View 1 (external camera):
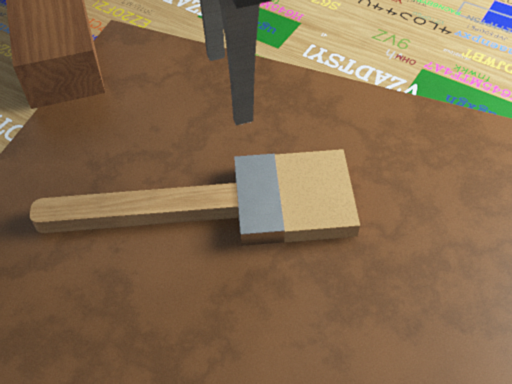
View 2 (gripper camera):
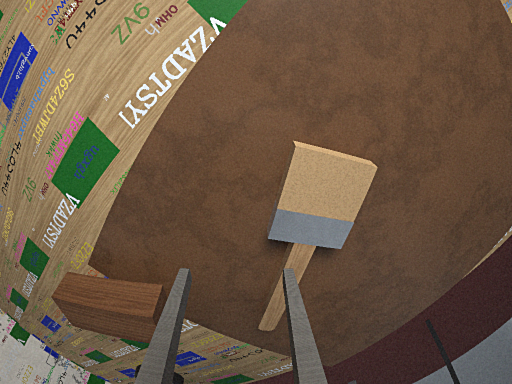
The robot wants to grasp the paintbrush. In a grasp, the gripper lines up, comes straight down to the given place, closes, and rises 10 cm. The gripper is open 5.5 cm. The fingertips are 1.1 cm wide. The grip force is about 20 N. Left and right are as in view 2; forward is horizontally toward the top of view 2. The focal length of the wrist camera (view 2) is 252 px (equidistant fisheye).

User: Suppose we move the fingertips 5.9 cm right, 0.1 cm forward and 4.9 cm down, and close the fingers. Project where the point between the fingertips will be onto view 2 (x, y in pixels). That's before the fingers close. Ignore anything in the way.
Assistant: (317, 224)

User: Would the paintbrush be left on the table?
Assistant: Yes
